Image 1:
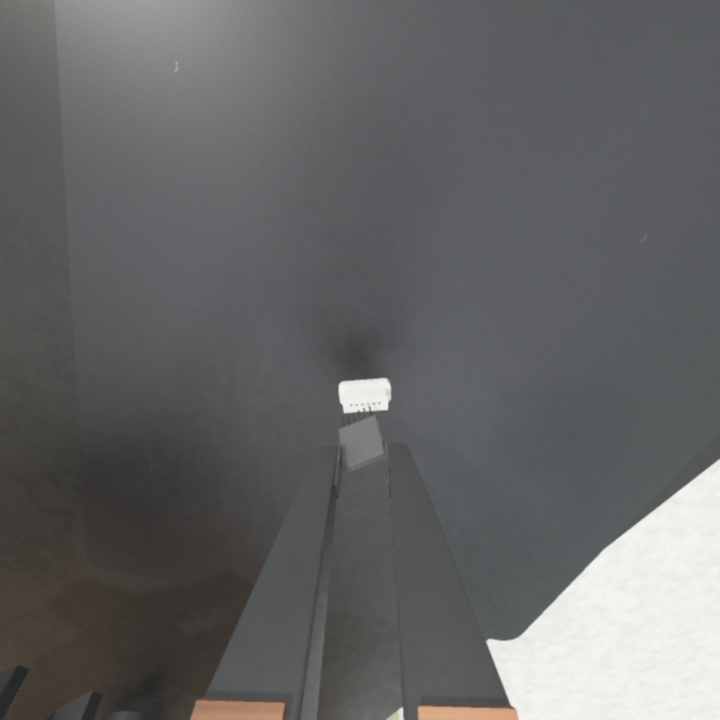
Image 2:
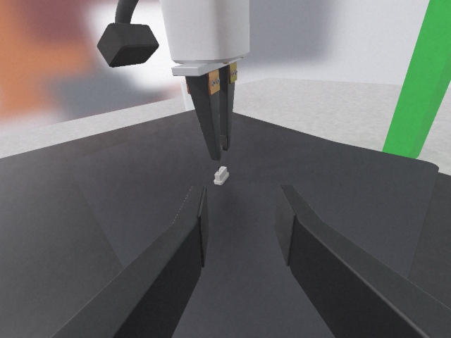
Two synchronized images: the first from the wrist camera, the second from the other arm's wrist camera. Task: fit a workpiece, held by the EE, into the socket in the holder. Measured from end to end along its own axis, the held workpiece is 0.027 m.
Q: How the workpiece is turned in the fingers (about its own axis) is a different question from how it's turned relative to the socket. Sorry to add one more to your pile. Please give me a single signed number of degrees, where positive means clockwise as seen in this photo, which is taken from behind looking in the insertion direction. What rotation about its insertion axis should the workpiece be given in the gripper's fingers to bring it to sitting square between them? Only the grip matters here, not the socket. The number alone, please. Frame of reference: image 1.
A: 17
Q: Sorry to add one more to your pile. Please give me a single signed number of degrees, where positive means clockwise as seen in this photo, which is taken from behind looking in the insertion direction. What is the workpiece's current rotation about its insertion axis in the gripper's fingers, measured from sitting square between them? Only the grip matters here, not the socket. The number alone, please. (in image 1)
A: -17
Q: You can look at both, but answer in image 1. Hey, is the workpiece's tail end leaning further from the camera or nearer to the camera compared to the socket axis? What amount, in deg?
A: 9° further
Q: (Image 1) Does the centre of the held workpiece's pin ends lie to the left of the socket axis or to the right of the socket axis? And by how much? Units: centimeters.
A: 0.4 cm left
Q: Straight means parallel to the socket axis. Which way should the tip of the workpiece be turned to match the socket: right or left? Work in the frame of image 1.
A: Right
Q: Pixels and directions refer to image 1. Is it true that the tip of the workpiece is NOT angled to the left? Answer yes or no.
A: no
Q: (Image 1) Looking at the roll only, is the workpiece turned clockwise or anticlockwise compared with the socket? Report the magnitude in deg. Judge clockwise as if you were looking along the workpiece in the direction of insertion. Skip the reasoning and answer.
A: 18° anticlockwise
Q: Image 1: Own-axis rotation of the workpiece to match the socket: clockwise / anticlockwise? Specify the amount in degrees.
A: 18° clockwise
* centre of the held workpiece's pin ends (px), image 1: (355,411)
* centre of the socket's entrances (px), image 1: (365,404)
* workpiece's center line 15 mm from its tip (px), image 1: (360,437)
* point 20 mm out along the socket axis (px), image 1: (366,433)
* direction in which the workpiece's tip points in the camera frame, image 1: [-0.12, -0.56, 0.82]
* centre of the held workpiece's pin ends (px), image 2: (218,169)
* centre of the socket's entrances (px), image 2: (220,170)
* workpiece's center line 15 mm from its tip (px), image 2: (219,158)
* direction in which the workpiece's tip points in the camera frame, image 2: [-0.09, 0.88, 0.46]
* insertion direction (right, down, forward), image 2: [0.10, 0.86, 0.50]
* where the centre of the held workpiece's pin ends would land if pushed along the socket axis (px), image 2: (219,172)
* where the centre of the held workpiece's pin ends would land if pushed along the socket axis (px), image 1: (355,405)
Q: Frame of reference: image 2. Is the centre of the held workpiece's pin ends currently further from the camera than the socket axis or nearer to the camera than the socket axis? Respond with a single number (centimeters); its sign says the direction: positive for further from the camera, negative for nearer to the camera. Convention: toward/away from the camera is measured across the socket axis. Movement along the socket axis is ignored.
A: -0.4
